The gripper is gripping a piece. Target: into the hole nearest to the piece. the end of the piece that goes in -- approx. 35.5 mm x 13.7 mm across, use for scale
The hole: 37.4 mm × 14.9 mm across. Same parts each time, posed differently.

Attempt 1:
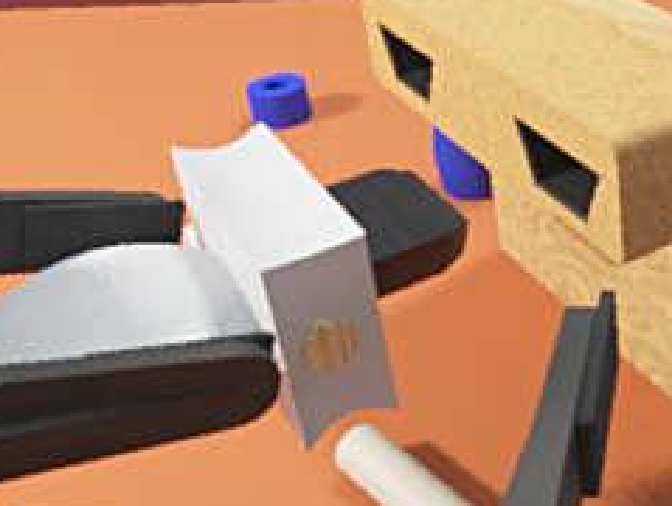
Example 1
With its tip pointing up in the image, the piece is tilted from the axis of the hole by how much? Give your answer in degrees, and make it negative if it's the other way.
0
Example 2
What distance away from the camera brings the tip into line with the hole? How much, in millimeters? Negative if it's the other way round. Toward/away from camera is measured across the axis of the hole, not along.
0.0
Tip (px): (443, 215)

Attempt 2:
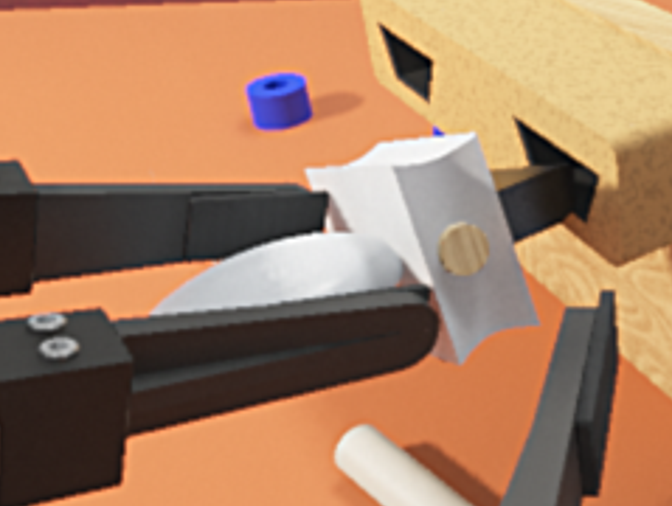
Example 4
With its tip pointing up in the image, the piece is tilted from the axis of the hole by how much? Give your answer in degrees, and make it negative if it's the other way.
1
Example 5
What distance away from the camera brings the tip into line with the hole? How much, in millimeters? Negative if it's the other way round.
-1.4
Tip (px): (552, 186)

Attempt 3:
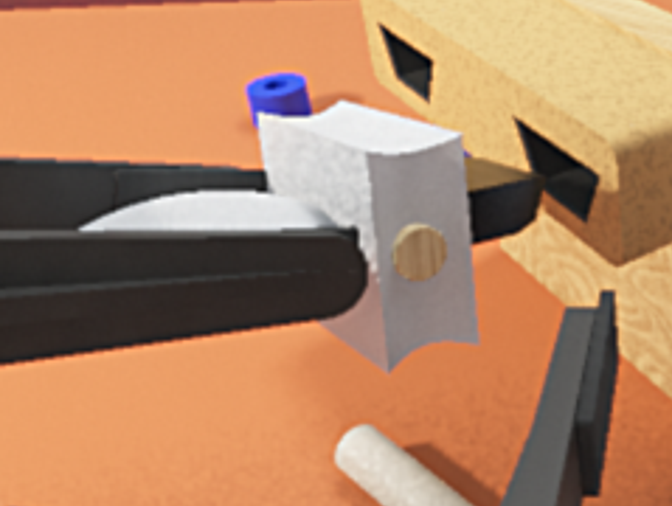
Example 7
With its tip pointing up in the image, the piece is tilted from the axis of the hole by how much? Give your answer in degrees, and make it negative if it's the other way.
-7
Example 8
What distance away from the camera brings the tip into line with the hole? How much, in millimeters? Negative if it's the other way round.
6.0
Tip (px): (515, 190)

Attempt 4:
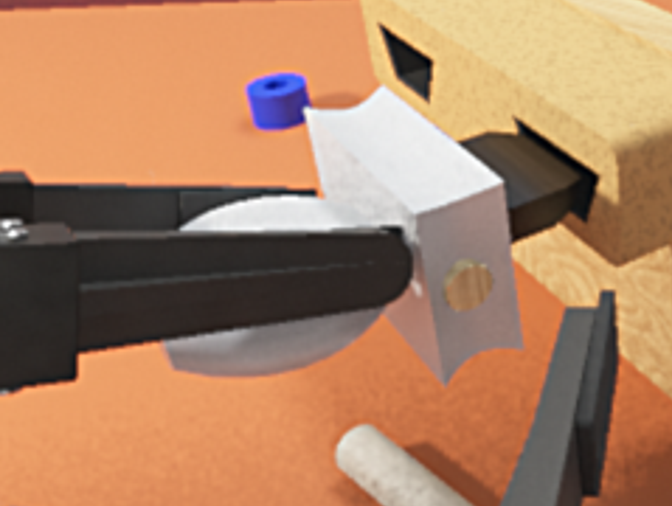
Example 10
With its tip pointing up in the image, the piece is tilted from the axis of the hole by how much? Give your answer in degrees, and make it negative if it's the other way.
0
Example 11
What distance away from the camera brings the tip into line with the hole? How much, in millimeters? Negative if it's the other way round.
0.2
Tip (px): (552, 174)

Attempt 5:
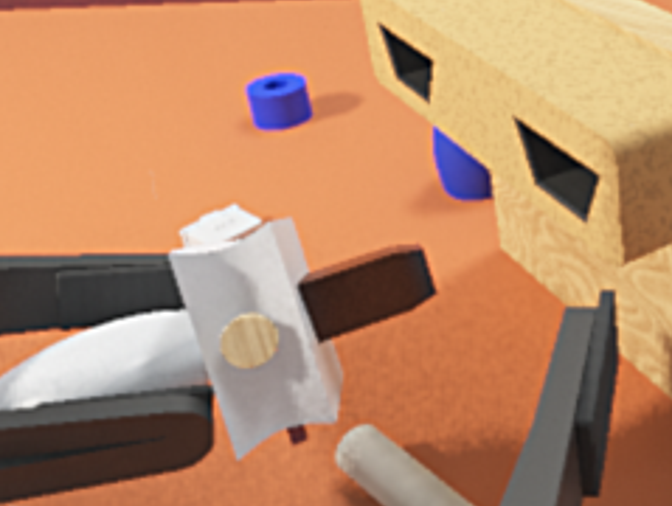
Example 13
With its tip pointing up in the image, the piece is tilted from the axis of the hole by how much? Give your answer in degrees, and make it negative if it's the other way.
-3
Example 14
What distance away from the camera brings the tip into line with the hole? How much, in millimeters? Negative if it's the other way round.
-12.4
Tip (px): (428, 268)

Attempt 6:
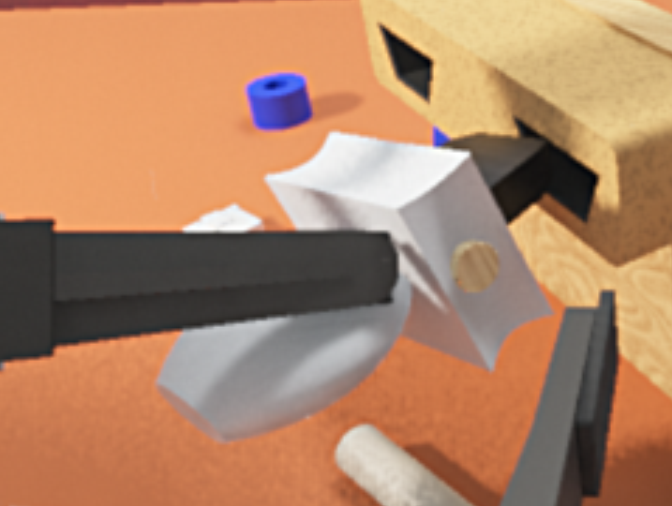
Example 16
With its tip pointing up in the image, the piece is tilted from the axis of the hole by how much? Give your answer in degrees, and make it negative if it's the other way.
17
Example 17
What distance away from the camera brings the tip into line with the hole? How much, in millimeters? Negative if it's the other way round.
-4.4
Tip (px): (521, 154)

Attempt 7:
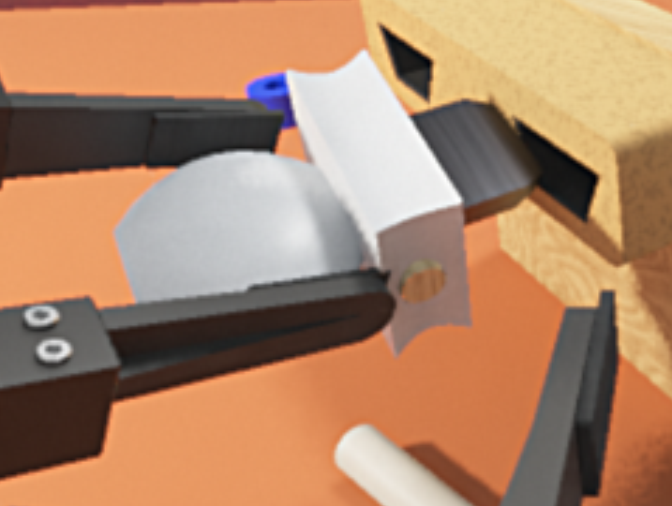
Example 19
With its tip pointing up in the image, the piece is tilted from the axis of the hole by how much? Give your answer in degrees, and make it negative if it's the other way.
-1
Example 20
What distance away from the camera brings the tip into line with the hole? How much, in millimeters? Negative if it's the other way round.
-14.1
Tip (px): (519, 152)

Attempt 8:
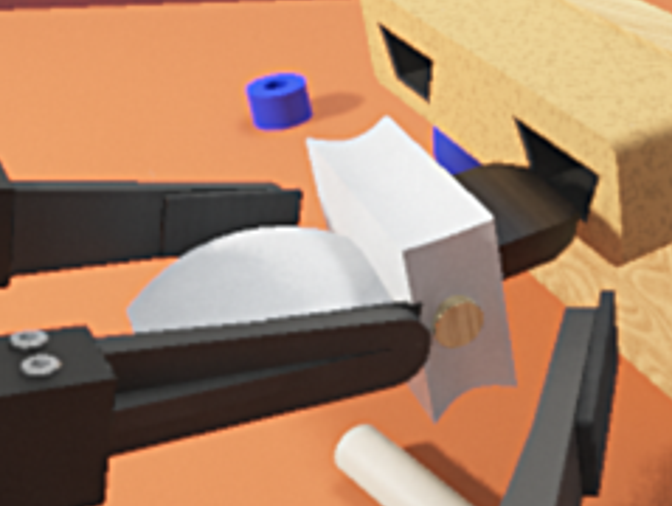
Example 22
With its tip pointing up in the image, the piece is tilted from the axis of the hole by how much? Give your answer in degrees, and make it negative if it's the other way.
-1
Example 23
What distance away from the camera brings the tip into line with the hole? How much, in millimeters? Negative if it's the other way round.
1.6
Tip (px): (554, 206)
